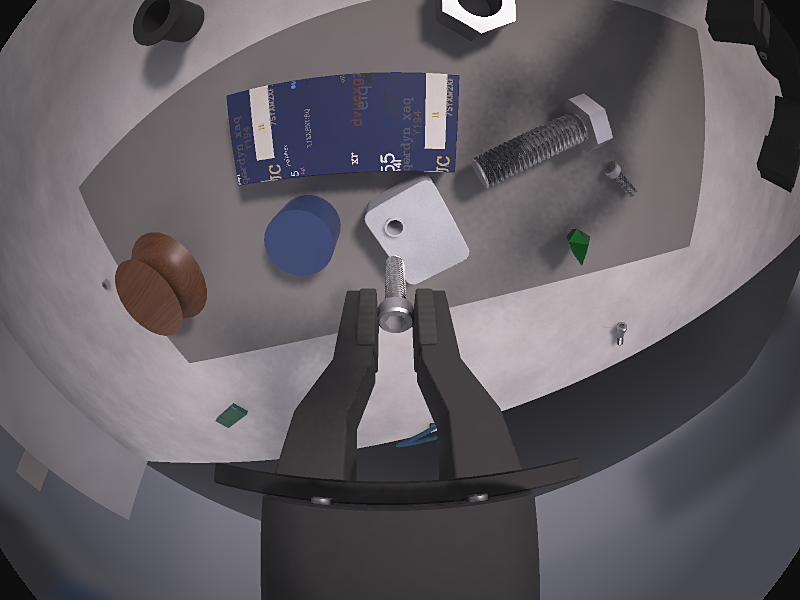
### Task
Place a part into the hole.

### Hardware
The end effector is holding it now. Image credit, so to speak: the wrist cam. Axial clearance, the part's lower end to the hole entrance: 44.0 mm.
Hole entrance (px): (395,227)
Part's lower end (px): (394,262)
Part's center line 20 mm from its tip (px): (395,294)
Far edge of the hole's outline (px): (395,235)
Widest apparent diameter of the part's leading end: 18 px
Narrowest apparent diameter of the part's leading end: 15 px
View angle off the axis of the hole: 22.3°
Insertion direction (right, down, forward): [-0.04, -0.59, 0.80]
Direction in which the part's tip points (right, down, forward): [-0.02, -0.68, 0.74]
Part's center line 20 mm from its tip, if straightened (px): (396,289)
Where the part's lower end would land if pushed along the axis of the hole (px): (392,223)
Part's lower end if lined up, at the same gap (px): (398,267)
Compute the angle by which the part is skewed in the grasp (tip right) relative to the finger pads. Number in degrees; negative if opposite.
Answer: 0.0
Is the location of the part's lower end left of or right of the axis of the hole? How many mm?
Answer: 1 mm left
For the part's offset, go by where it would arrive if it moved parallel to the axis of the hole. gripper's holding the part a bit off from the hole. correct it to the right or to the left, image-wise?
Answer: to the right
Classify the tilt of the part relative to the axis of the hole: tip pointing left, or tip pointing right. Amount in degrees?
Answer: 1.5° right
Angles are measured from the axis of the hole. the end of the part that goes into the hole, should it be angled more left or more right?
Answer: left
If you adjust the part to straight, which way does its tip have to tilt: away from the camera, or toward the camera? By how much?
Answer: Away from the camera, 6.1 degrees
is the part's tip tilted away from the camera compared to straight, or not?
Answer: no
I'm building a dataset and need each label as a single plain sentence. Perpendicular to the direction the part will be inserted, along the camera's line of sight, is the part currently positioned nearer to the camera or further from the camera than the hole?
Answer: It is positioned nearer to the camera.
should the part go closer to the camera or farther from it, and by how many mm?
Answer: farther from the camera, 2 mm
